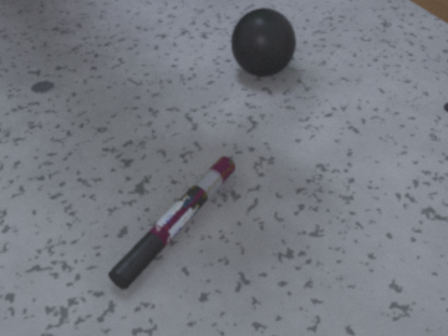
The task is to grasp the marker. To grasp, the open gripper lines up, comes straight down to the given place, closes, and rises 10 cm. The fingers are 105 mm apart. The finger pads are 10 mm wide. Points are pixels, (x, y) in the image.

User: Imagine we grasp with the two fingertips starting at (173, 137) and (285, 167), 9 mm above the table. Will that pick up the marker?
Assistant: No.
